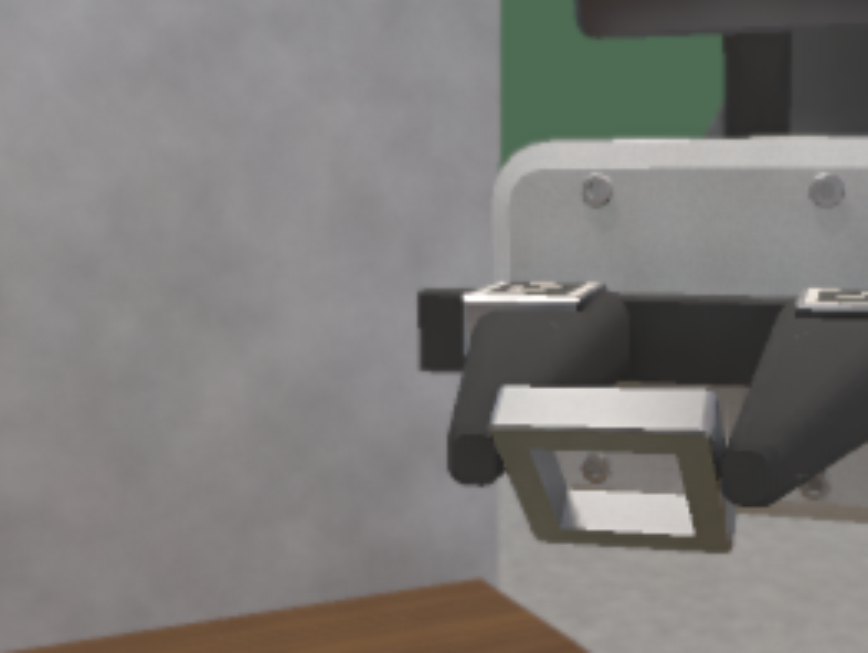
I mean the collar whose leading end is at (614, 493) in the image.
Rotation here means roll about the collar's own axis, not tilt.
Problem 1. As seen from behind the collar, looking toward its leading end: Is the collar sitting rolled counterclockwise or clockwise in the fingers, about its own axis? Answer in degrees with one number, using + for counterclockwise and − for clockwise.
-3
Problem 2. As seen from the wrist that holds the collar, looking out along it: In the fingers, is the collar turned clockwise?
yes
